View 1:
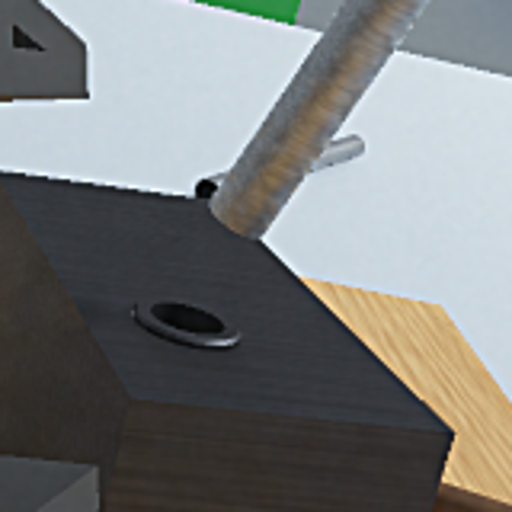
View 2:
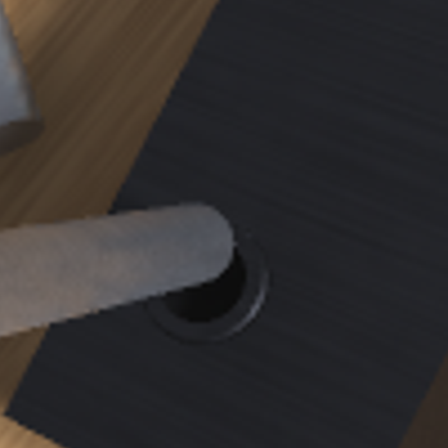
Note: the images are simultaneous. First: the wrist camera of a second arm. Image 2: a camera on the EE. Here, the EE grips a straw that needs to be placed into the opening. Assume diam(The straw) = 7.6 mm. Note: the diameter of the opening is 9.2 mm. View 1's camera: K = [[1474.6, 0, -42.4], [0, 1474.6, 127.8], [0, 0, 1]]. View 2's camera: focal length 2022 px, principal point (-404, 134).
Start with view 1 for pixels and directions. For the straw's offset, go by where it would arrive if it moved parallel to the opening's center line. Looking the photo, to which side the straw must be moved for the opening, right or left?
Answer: Left
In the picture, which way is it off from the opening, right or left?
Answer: right
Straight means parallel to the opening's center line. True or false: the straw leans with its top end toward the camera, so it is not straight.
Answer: True
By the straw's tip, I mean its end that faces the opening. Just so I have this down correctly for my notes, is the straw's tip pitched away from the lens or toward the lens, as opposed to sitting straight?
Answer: Away
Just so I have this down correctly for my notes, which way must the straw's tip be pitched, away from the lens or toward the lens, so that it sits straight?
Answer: Toward
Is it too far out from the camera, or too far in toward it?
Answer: Too far out from the camera, 2.8 mm.
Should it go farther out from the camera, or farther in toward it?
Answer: Farther in toward the camera, 2.8 mm.
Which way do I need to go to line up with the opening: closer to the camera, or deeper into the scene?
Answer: Closer to the camera.
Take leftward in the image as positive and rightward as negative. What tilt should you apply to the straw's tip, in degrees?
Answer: -18°
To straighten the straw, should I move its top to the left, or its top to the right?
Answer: Top to the left
